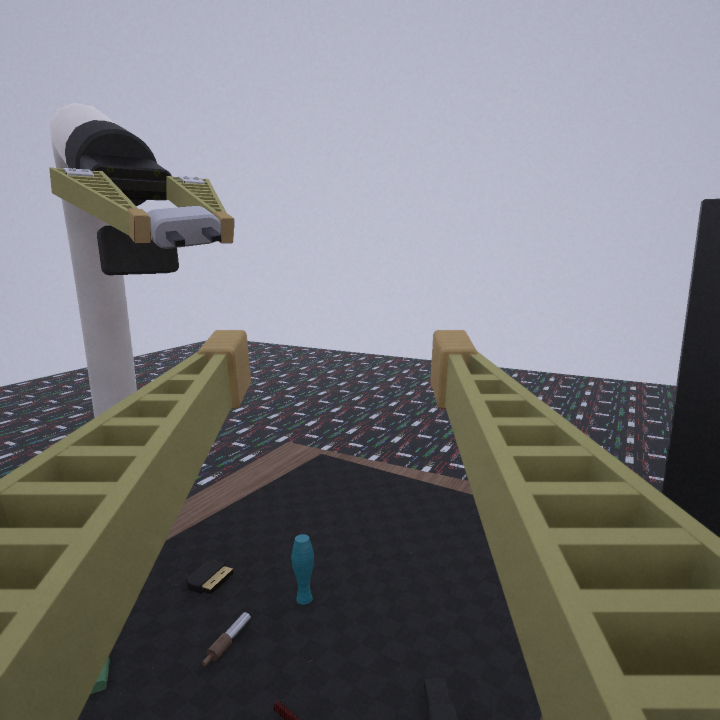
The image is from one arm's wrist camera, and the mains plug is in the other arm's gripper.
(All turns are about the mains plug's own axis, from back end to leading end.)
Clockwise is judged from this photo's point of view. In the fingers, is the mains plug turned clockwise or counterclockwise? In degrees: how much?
counterclockwise, 7°
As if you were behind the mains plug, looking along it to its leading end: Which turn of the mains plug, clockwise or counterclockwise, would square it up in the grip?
counterclockwise
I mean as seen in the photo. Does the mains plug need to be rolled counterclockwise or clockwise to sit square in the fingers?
clockwise
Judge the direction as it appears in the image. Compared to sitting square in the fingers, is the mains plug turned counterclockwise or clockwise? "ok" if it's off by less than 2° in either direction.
counterclockwise
